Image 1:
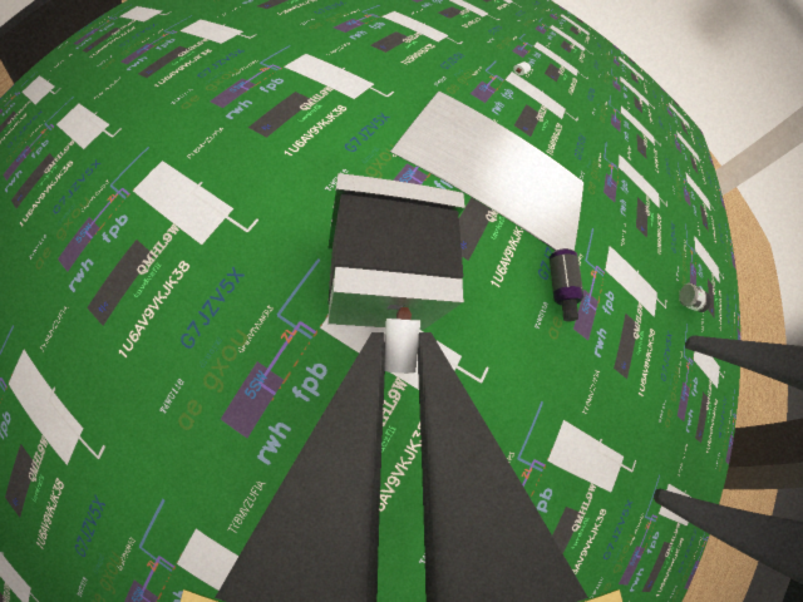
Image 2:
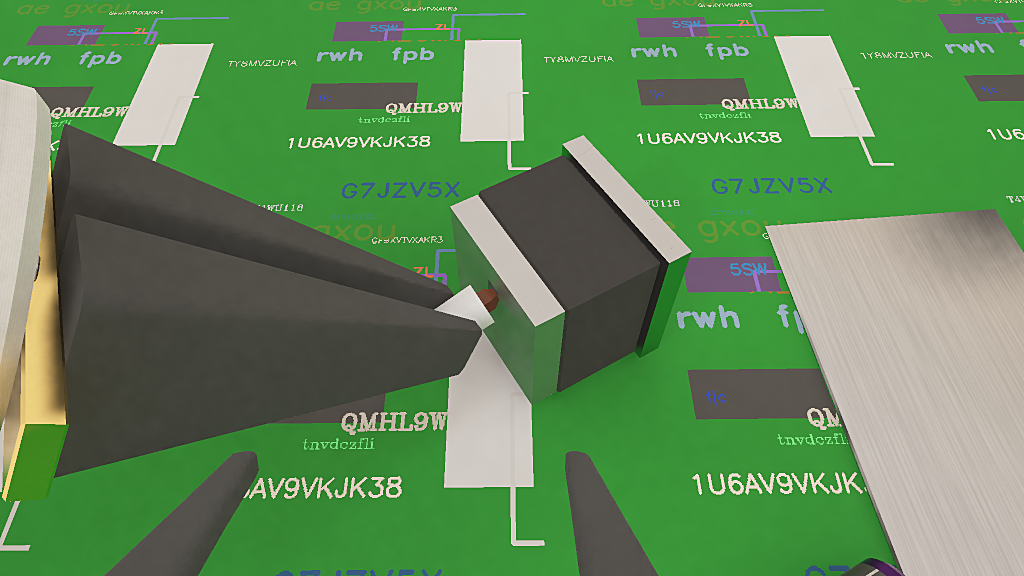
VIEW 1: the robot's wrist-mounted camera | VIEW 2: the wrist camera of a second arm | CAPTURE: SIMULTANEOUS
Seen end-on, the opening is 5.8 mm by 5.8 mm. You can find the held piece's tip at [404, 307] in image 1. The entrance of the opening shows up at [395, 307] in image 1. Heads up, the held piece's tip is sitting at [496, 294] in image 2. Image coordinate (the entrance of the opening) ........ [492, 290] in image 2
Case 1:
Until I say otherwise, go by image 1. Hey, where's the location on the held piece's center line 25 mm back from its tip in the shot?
[400, 368]
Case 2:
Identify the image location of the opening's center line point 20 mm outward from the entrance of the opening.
[395, 355]
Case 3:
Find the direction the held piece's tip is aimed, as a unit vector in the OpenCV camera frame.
[0.07, -1.00, 0.05]
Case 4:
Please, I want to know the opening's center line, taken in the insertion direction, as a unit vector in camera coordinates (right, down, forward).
[0.00, -0.95, 0.30]
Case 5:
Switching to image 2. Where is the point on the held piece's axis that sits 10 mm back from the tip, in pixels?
[468, 312]
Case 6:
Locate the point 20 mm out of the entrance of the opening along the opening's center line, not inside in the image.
[434, 319]
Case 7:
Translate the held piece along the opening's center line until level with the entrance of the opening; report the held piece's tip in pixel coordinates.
[497, 293]
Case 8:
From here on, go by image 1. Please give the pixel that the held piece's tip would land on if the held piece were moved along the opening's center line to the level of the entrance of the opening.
[404, 306]
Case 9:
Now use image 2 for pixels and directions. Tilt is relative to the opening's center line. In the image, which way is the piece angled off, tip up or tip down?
Tip up
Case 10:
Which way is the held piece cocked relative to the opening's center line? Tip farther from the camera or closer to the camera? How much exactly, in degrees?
closer, 13.2°
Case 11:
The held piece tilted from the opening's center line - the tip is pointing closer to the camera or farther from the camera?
closer
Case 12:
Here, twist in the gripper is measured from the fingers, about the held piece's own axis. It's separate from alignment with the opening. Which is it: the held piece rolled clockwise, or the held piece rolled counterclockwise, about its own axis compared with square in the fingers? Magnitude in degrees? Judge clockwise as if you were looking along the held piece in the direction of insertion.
Unclear from this view: somewhere between 26.0° clockwise and 2.0° counterclockwise. I'd look again from closer, or from another side.
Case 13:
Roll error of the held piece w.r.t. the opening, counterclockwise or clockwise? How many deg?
Unclear from this view: somewhere between 6.0° clockwise and 22.0° counterclockwise. A closer look or another angle would help.
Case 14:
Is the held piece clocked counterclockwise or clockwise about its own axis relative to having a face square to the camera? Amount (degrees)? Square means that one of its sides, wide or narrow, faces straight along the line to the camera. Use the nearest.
Unclear from this view: somewhere between 20.0° counterclockwise and 48.0° counterclockwise. A closer look or another angle would help.
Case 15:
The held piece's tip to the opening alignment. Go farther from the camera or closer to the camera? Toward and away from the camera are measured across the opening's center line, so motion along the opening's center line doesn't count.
farther
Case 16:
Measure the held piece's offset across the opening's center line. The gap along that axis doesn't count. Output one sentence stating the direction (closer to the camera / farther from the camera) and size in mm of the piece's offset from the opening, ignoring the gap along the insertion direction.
The piece is 3.7 mm closer to the camera.
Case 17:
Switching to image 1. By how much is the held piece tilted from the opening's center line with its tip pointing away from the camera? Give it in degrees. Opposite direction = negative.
-14.7
